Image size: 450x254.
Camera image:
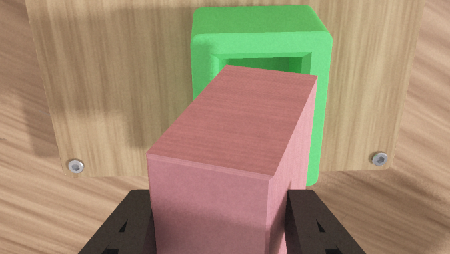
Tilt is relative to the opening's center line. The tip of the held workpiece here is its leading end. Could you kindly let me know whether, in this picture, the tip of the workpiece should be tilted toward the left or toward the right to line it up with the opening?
The tip should be tilted toward the left.

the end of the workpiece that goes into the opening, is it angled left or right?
right

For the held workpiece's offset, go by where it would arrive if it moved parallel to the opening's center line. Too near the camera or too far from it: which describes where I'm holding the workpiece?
Too near the camera.

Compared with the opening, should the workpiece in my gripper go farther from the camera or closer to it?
It should go farther from the camera.

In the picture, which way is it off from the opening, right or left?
right

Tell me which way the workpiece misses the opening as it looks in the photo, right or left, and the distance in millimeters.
Right, 1 millimeter
